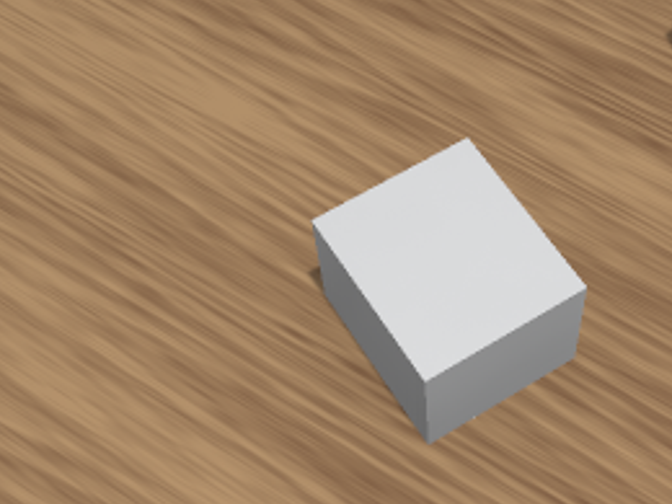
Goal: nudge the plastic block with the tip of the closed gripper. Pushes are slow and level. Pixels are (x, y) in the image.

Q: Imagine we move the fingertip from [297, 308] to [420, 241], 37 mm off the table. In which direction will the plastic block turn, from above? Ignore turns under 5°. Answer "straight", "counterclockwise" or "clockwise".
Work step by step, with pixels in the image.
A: In the image, it goes mostly right.
The center of mass is at [447, 291]. Projected to the push's height, it's at [447, 264].
The push's line passes above the center of mass.
Pushing right, above the center of mass, turns it clockwise.
Answer: clockwise
